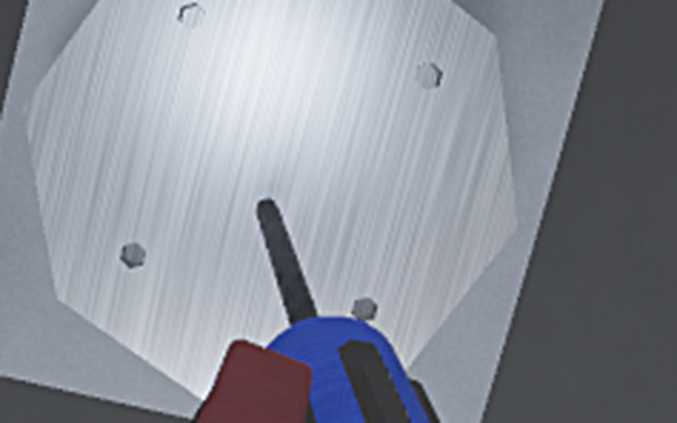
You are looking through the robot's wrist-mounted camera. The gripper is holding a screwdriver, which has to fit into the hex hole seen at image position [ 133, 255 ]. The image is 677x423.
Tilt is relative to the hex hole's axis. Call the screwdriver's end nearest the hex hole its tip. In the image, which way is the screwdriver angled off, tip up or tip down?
Tip up
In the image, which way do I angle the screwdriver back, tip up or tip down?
Tip down
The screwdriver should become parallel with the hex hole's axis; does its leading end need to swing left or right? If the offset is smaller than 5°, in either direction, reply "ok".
Right
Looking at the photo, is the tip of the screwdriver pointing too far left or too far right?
It's pointing too far left.
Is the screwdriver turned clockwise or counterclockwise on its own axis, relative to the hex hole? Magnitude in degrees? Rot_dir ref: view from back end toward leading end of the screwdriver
Can't tell exactly from this view: somewhere between 11° clockwise and 19° counterclockwise. I'd look again from closer, or from another side.
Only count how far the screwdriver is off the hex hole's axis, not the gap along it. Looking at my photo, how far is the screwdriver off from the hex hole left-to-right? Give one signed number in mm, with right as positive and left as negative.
+22 mm
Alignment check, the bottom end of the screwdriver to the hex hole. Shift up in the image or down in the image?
Down
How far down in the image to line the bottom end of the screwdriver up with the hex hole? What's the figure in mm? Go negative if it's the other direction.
+7
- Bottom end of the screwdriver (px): (266, 207)
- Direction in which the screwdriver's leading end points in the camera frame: [-0.24, -0.53, 0.81]
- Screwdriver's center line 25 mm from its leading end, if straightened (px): (263, 224)
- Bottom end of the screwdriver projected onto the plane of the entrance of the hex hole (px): (266, 206)
